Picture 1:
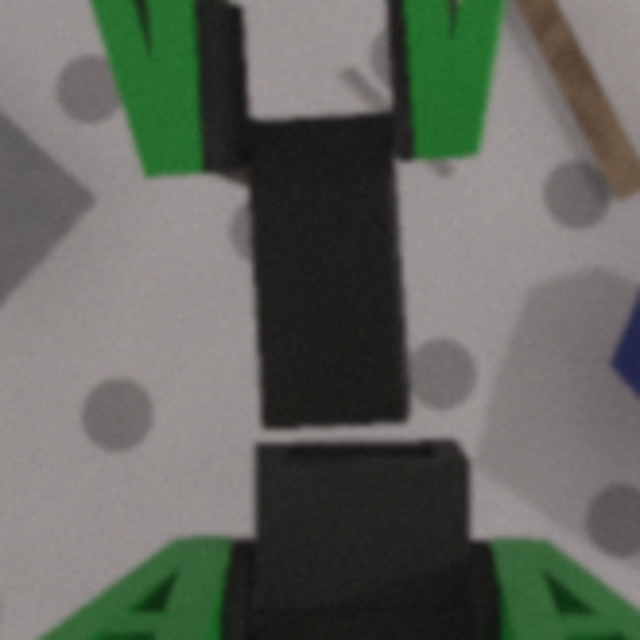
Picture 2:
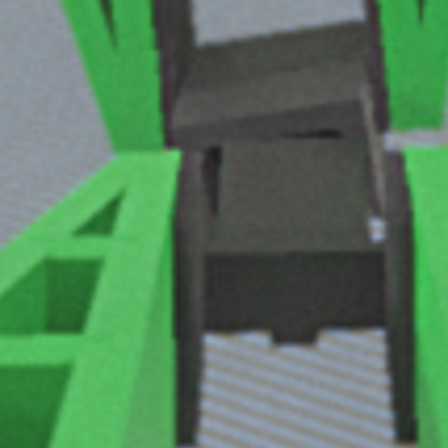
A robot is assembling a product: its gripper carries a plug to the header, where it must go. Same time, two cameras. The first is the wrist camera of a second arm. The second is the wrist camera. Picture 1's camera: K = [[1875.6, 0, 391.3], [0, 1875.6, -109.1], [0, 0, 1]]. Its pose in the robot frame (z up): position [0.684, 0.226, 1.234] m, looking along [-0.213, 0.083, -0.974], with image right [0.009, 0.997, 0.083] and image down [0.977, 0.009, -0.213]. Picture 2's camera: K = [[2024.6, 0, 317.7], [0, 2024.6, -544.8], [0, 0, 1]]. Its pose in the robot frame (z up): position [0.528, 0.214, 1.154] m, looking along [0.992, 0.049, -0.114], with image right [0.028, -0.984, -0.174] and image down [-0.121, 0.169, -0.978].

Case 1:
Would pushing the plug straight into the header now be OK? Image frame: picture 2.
Not yet. Swing the plug's tail end 3 degrees left, pivoting on its leading end. Twist it 9 degrees counterclockwise, as seen from its tail end. Move the plug 1.4 mm left and 1.6 mm away from the camera. Then guide it straight in.

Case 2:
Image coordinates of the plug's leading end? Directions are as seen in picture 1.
(337, 422)

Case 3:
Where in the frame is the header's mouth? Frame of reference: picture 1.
(359, 451)

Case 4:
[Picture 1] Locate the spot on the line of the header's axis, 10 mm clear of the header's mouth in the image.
(359, 327)

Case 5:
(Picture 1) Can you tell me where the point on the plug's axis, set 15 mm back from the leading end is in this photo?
(326, 236)

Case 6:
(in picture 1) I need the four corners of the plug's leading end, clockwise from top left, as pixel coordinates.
(269, 420), (413, 412), (408, 424), (260, 432)

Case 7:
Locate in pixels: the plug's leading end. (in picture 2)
(292, 169)

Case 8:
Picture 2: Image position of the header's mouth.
(275, 173)

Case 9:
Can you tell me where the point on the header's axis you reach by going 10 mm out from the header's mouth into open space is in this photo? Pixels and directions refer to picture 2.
(267, 218)

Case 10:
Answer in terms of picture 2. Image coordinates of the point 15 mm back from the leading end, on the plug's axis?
(293, 238)

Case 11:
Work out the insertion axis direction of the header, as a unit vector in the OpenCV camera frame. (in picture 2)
[0.05, -0.02, 1.00]

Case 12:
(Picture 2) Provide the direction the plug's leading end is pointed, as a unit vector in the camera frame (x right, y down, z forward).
[-0.02, -0.01, 1.00]

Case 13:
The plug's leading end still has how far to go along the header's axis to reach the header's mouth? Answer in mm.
2.5 mm

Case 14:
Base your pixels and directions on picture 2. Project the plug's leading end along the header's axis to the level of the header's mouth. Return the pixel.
(294, 158)

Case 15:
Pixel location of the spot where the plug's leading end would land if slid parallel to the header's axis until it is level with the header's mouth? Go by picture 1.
(337, 454)

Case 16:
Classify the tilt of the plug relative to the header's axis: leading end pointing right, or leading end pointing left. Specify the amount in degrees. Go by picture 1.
4 degrees right

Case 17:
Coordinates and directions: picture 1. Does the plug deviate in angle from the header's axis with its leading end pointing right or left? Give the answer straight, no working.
Right
